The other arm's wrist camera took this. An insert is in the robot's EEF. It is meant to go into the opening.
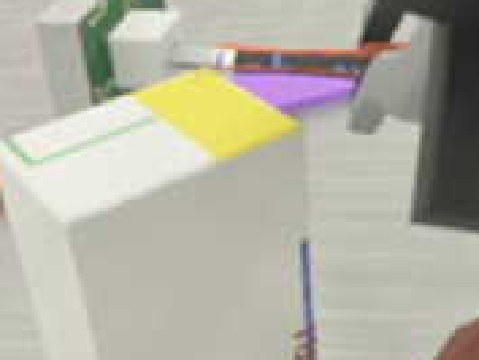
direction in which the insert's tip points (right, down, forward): [-0.96, -0.10, 0.27]
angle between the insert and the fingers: 73°
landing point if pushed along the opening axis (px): (169, 57)
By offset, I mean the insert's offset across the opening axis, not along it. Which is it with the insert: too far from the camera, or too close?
Too close to the camera, 3 mm.
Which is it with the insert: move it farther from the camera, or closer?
Move it farther from the camera, 3 mm.
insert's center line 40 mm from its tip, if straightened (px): (346, 63)
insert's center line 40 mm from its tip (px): (346, 63)
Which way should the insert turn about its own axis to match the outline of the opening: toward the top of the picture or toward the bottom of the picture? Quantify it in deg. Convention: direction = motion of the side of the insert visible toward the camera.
Unclear from this view: somewhere between 70° up and 15° up. I'd look again from closer, or from another side.
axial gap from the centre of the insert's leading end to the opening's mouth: 0 mm
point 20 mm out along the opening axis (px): (259, 53)
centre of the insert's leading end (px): (170, 57)
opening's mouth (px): (174, 50)
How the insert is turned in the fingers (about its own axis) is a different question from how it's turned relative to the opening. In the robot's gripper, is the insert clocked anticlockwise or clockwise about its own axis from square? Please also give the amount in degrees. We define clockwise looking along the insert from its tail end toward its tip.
Hard to tell from this view: somewhere between 28° clockwise and 28° anticlockwise. A closer look or another angle would help.
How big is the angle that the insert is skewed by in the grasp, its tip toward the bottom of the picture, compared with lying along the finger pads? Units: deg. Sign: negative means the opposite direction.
0
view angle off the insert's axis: 69°
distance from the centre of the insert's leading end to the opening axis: 3 mm
